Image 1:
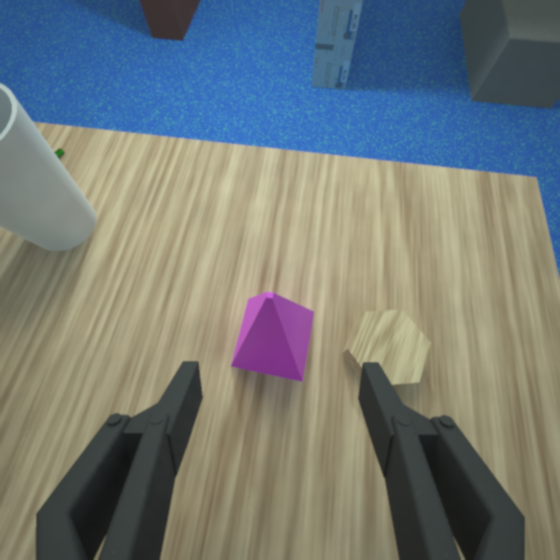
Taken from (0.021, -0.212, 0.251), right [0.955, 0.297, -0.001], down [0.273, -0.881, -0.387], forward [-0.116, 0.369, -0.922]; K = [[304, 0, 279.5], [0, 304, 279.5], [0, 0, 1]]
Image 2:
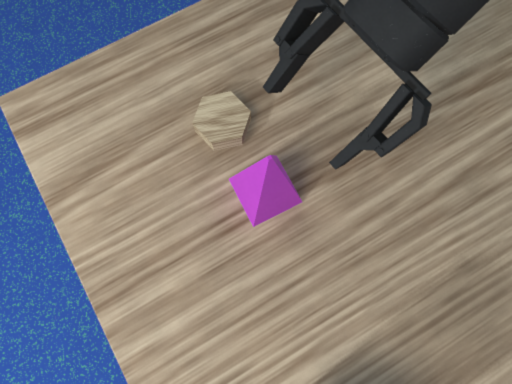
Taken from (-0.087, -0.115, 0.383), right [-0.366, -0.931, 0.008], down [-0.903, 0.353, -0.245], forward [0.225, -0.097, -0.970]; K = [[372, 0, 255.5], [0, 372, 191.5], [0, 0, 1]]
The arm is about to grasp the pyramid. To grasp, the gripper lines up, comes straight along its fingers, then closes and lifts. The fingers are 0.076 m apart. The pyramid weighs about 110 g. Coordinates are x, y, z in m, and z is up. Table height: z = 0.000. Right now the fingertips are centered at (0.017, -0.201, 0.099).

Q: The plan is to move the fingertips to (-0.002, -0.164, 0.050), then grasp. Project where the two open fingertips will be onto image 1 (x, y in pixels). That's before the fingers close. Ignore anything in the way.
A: (213, 322) and (325, 323)

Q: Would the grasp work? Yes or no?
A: Yes

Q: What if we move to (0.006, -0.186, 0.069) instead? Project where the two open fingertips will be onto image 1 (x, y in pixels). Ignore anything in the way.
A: (205, 354) and (334, 354)

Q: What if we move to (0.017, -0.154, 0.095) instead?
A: (236, 295) and (375, 296)
